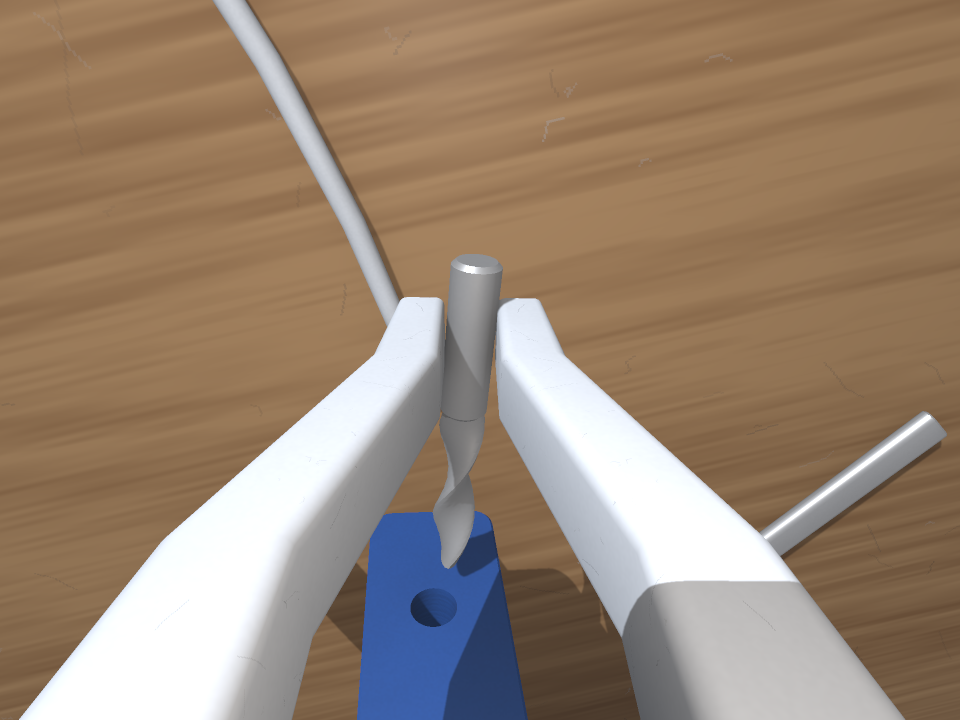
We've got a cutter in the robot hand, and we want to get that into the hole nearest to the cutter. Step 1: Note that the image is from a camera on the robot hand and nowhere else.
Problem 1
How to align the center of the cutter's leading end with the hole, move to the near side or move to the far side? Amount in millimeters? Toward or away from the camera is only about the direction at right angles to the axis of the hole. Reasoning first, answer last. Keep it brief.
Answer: Leading end at (449, 553), hole at (433, 606)
Gap along the axis ≈ 7.4 mm
Pushed straight in, it lands at (449, 575)
Its miss has a component of 31.9 px to the far side
Scale that way ≈ 3.31 px/mm
Offset = 31.9 / 3.31 = 9.6 mm
Answer: Near side, 9.6 mm
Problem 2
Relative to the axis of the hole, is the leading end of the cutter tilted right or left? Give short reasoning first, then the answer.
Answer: Leading end at (449, 553)
50 mm back along its center line: (466, 374)
If it were straight, that would be at (457, 374)
The difference has a component of 9.7 px right
At about 4.85 px/mm, that's 9.7 / 4.85 = 2.0 mm
Its rear end leans asin(2.0 / 50) = 2° that way, so its leading end points left
Answer: Left
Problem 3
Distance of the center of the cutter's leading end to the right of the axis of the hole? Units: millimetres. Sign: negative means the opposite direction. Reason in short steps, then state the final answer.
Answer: Leading end at (449, 553), hole at (433, 606)
Gap along the axis ≈ 7.4 mm
Pushed straight in, it lands at (449, 575)
Its miss has a component of 14.2 px right
Scale that way ≈ 4.12 px/mm
Offset = 14.2 / 4.12 = 3.4 mm
Answer: 3.4
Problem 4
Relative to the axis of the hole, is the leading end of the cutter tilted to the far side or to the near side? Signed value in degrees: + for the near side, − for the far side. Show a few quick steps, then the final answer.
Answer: Leading end at (449, 553)
50 mm back along its center line: (466, 374)
If it were straight, that would be at (457, 374)
The difference has a component of 0.4 px to the far side
At about 2.35 px/mm, that's 0.4 / 2.35 = 0.2 mm
Its rear end leans asin(0.2 / 50) = 0° that way
Answer: 0
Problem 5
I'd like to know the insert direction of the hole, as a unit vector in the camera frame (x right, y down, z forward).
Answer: [-0.05, 0.89, 0.46]
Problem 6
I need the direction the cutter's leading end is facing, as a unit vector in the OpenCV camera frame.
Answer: [-0.09, 0.89, 0.45]
